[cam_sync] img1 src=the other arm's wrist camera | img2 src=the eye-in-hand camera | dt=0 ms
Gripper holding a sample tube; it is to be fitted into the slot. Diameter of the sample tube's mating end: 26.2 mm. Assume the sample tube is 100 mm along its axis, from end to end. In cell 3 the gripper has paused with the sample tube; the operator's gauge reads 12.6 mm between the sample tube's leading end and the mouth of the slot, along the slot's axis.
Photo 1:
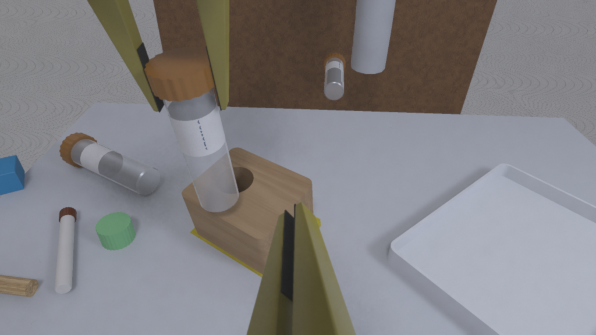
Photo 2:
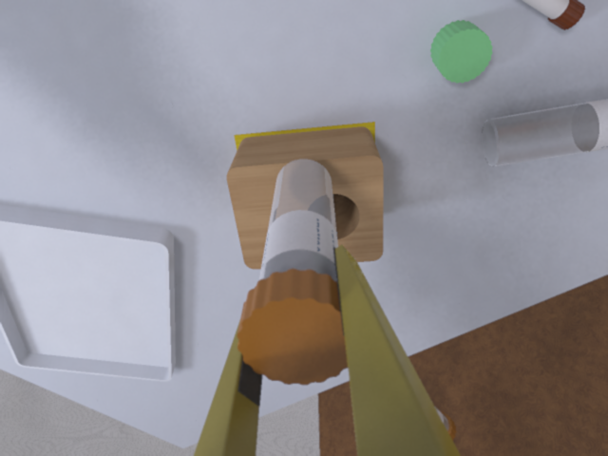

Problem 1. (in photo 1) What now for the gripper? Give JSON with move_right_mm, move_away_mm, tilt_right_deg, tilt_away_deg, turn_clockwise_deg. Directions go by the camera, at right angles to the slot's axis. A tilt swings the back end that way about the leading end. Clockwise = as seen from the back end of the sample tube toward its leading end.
{"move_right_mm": 13.6, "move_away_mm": 26.1, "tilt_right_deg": 0, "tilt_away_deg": 0, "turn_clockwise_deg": 0}
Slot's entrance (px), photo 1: (234, 179)
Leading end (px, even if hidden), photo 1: (219, 198)
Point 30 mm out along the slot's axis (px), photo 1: (227, 149)
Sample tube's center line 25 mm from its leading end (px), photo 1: (211, 171)
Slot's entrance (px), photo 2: (332, 217)
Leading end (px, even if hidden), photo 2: (303, 184)
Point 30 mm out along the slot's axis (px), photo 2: (335, 249)
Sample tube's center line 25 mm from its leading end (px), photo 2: (303, 209)
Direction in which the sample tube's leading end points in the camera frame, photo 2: [0.02, -0.51, 0.86]
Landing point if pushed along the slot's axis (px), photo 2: (304, 173)
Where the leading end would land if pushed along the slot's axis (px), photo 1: (223, 210)
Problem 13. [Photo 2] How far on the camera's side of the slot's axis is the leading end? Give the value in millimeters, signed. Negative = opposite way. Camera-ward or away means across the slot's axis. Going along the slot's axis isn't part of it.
26.0
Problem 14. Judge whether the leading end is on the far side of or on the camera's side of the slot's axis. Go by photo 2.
Camera's side
